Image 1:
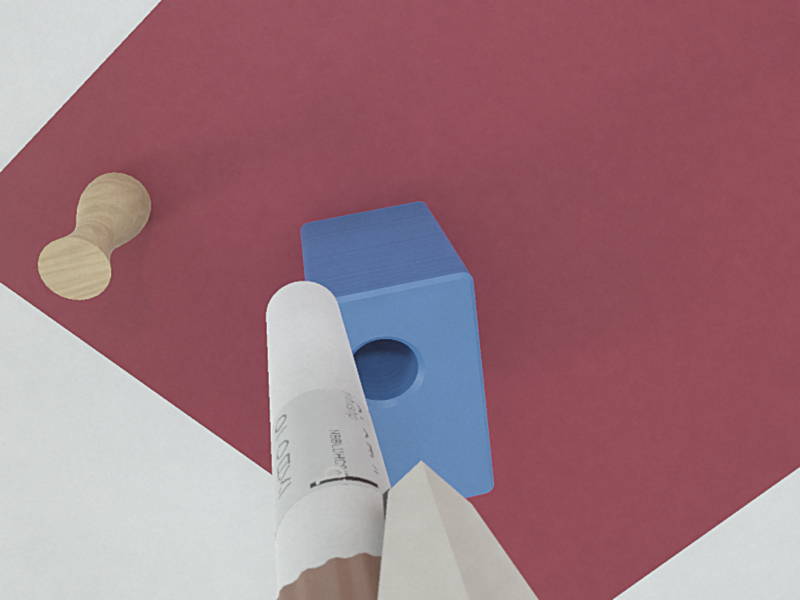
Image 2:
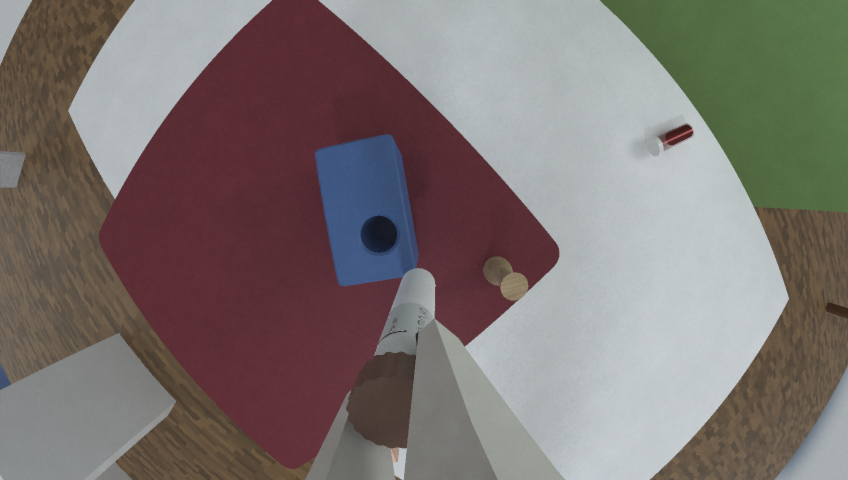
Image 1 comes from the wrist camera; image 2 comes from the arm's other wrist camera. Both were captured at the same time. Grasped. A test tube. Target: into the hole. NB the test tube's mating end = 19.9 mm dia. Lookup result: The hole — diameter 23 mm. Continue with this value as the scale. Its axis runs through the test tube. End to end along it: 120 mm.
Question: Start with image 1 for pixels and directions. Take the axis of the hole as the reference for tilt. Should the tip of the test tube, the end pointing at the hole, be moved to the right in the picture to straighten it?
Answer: Yes
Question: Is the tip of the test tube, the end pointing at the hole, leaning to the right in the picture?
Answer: No
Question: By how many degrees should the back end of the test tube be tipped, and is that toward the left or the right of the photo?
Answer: 2°, toward the left.
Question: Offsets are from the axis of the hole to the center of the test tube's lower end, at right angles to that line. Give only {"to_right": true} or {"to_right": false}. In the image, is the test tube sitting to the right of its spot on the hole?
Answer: {"to_right": false}
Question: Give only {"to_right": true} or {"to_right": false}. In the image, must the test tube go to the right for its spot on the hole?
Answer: {"to_right": true}
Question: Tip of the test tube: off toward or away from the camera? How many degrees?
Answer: Away, 3°
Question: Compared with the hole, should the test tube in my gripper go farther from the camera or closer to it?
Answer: It should go farther from the camera.
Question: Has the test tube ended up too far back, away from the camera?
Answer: No
